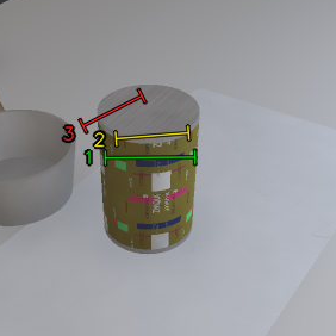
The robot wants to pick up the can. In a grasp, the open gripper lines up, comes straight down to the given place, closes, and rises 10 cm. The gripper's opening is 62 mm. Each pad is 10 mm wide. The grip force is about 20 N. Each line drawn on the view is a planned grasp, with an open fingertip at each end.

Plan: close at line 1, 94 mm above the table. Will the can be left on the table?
Yes.
